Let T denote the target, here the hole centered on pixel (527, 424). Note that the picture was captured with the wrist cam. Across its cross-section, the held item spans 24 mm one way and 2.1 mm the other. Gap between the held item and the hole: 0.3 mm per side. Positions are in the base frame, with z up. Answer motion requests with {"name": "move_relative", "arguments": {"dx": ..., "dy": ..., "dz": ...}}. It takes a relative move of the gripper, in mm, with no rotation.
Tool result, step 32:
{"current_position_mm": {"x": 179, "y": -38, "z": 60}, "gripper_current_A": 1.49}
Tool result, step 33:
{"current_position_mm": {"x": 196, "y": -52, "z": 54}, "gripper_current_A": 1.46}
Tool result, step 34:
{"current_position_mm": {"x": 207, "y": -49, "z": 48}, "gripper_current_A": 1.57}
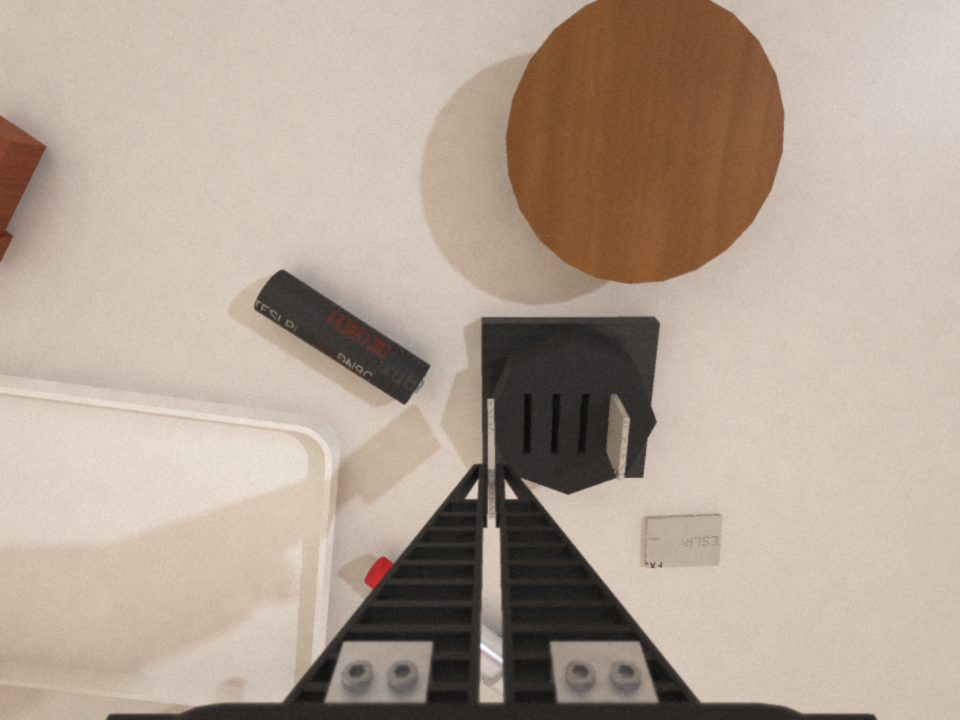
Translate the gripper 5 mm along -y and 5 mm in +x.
{"name": "move_relative", "arguments": {"dx": 5, "dy": -5, "dz": 0}}
